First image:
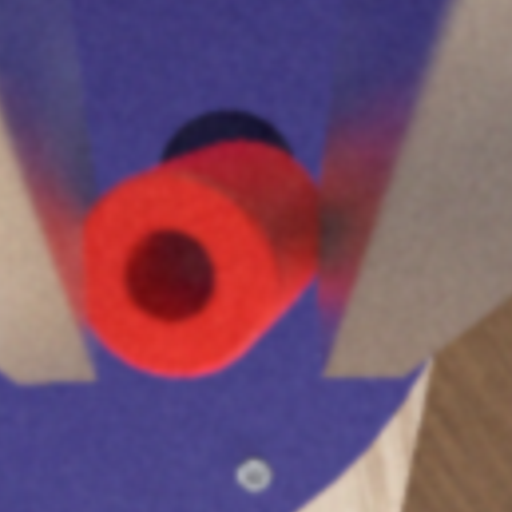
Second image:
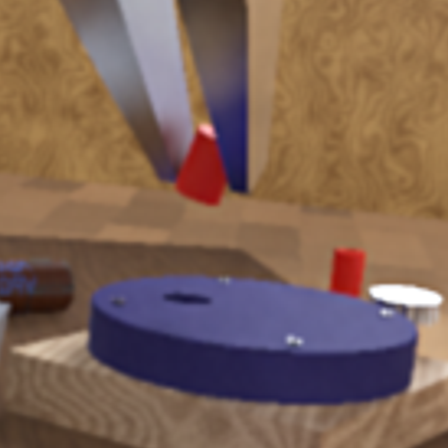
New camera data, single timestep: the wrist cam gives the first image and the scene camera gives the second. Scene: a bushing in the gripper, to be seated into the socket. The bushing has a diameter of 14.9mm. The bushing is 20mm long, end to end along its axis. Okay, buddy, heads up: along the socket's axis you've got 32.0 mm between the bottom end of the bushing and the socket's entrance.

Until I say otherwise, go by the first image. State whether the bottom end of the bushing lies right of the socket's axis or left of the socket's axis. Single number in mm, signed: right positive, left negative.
+0.4
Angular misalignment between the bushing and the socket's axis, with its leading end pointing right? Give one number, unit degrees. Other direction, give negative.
+17
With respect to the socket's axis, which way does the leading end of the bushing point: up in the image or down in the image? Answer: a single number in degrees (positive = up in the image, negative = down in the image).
+1
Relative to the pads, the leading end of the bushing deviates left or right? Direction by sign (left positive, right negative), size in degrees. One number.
-16
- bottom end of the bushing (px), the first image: [243, 227]
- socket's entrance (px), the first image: [227, 177]
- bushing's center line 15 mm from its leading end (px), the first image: [191, 261]
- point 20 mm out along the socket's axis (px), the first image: [233, 201]
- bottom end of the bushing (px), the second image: [196, 196]
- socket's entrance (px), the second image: [187, 298]
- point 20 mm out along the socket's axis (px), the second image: [193, 235]
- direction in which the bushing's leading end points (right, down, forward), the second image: [-0.37, 0.87, 0.33]
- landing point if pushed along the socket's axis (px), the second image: [187, 298]
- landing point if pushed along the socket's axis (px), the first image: [231, 182]
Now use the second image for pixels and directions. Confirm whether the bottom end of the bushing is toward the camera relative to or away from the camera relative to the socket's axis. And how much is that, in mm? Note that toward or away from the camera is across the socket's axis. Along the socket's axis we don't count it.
0.7 mm away
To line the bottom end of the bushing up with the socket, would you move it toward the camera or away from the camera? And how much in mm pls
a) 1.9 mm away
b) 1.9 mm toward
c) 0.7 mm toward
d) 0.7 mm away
c
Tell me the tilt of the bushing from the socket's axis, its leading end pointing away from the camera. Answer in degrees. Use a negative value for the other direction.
+6
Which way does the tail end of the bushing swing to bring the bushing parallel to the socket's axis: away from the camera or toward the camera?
away
